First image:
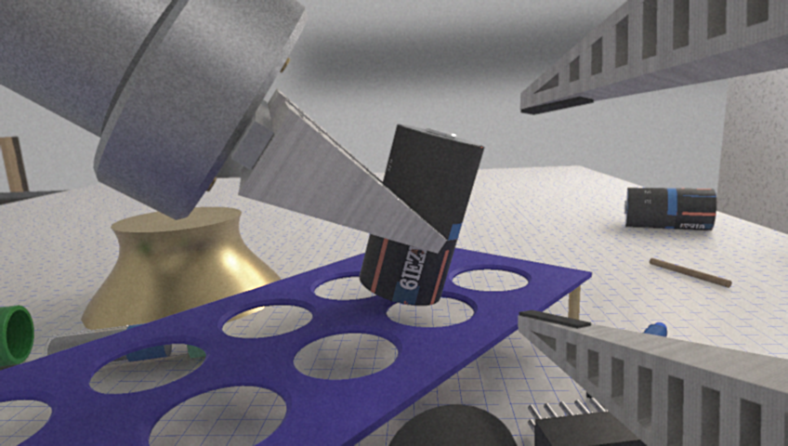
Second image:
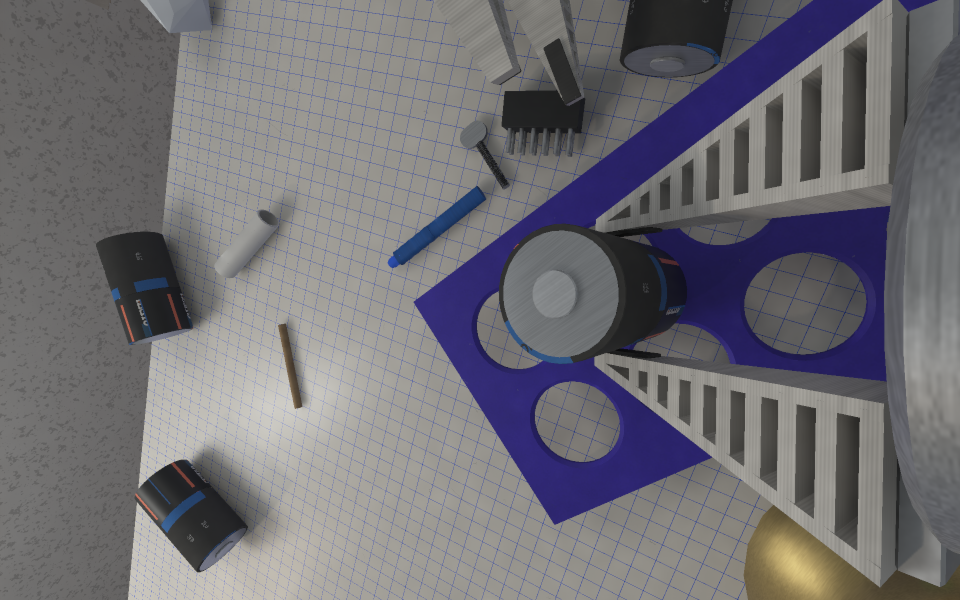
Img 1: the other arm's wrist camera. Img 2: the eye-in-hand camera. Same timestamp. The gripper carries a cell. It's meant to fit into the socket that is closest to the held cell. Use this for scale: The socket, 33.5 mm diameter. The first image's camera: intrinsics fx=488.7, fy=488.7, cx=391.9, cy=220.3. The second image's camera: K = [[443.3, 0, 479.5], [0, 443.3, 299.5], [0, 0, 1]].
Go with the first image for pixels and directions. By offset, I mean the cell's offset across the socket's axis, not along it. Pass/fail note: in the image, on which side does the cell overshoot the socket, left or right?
Left
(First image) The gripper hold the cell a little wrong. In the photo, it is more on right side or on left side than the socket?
Left side
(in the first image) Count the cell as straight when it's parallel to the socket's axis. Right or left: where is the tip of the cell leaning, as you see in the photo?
left
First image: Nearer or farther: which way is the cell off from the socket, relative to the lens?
Farther
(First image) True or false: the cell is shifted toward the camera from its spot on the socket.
False
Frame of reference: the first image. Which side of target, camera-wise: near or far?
Far.
